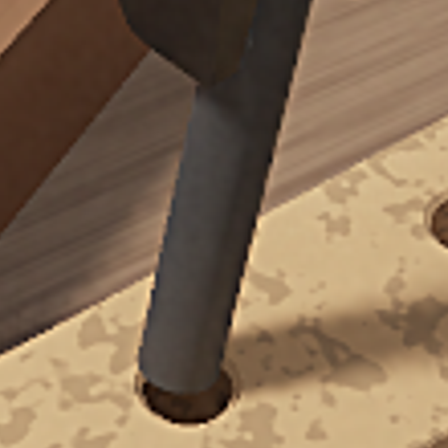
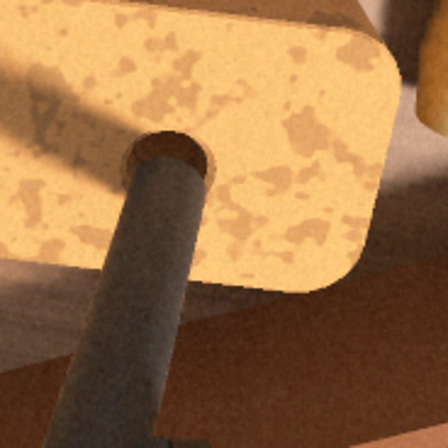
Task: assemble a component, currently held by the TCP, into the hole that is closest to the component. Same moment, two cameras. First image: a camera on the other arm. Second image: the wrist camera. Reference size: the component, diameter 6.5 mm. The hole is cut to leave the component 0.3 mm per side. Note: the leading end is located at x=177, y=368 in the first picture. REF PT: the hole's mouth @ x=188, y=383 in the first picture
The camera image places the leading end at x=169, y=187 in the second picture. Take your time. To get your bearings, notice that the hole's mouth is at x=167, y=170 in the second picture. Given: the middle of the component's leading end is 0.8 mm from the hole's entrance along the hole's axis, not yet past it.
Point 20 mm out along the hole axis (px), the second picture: x=192, y=323

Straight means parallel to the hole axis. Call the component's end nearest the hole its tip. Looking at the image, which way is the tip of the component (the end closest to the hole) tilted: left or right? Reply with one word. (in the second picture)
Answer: right

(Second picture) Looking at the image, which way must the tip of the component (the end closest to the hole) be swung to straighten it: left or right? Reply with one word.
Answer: left
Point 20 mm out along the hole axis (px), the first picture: x=194, y=204

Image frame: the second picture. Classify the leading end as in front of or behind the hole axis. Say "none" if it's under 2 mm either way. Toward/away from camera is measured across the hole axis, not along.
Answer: none
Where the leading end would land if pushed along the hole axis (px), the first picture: x=177, y=375
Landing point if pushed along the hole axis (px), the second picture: x=168, y=182
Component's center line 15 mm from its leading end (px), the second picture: x=138, y=298

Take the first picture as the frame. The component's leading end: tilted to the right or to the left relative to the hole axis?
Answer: Left

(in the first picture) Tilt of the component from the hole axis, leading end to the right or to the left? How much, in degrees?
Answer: 9° left

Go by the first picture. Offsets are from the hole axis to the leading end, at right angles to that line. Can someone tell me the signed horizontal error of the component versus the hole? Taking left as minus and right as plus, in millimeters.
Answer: -0.9 mm

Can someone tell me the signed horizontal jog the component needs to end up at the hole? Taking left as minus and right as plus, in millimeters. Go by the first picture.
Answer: +0.9 mm
